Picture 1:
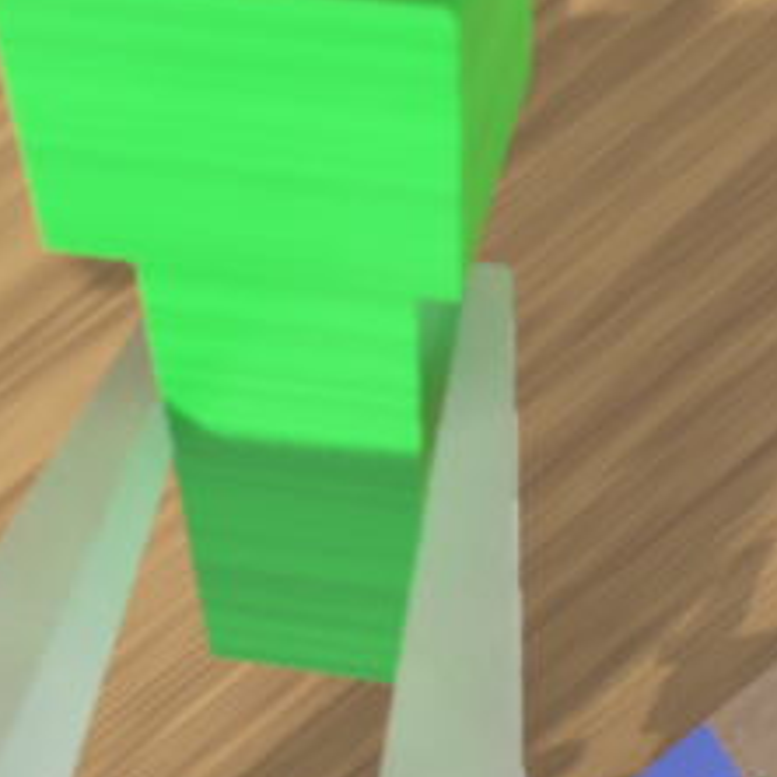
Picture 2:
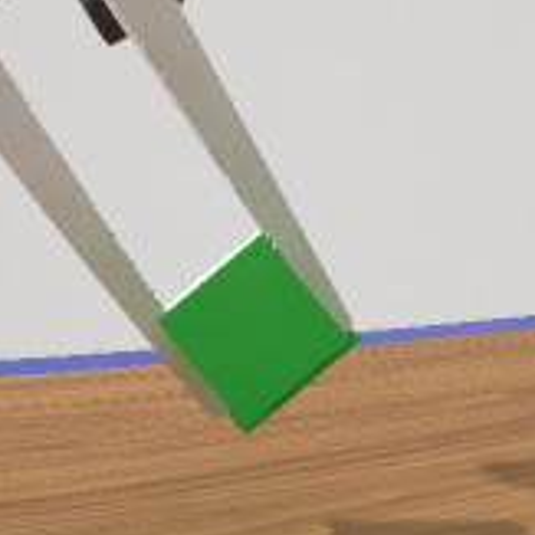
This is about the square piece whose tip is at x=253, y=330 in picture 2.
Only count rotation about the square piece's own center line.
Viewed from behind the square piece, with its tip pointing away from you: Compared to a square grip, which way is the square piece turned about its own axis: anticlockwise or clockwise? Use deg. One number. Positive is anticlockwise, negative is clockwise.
-6
